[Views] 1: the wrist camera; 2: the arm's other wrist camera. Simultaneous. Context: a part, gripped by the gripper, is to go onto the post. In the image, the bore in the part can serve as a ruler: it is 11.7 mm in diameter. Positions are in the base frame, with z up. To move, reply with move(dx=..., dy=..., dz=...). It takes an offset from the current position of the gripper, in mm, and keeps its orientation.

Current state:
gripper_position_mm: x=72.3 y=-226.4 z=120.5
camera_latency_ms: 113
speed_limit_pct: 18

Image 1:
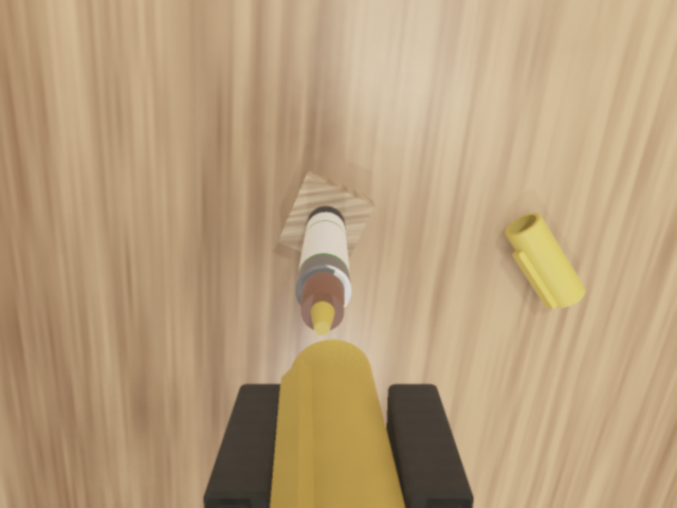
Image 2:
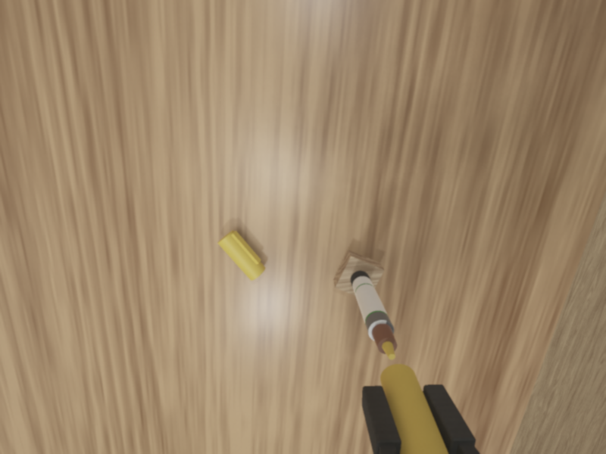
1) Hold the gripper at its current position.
move(dx=0.0, dy=0.0, dz=0.0)

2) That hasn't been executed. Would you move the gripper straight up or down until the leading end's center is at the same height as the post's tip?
move(dx=0.0, dy=0.0, dz=-14.5)

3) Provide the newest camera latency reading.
113 ms
